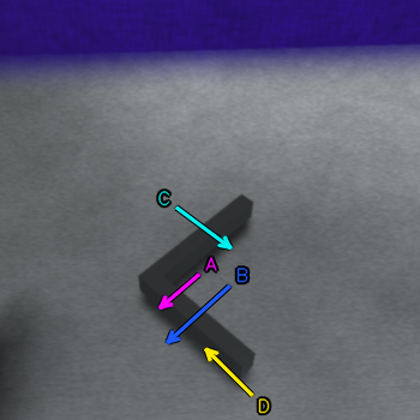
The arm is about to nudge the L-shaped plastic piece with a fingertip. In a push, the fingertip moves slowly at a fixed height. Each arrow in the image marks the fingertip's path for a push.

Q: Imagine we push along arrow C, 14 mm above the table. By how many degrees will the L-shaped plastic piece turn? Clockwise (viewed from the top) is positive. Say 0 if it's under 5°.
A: 19
